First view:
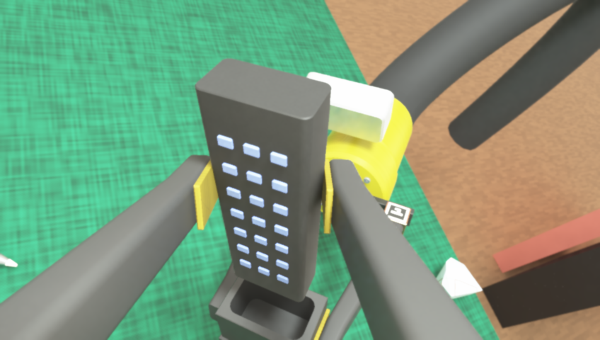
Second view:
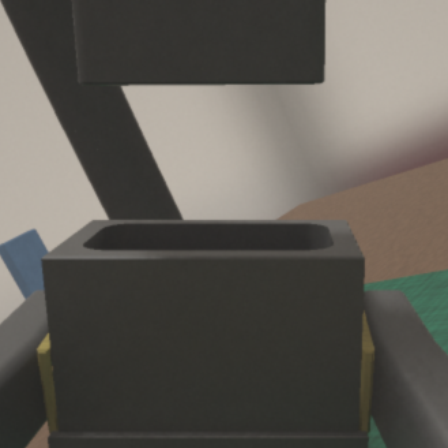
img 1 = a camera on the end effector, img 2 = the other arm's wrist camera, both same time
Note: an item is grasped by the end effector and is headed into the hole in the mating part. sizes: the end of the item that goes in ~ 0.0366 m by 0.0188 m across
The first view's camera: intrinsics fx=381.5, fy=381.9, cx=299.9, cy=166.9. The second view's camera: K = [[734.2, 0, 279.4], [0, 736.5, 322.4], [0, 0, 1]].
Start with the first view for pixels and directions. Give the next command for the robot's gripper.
Shift the item 2.4 mm to the left and 4.4 mm nearer to the camera. Then slide it straight in.

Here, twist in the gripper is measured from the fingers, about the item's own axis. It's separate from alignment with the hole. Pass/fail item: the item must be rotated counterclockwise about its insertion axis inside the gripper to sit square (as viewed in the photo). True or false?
True

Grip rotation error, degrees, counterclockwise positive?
-22°
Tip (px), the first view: [274, 272]
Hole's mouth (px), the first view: [272, 305]
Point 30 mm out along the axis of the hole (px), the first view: [270, 275]
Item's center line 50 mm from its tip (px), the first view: [270, 208]
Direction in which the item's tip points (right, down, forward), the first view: [-0.02, 0.70, 0.71]
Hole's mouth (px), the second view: [212, 235]
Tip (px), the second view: [206, 84]
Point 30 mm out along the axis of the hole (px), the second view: [206, 52]
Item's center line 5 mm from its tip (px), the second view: [204, 50]
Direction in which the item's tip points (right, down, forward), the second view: [0.01, 0.95, 0.30]
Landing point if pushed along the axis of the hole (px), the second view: [210, 241]
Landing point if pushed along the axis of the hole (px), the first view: [276, 296]

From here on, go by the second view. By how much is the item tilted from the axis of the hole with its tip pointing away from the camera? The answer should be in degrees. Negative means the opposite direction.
-1
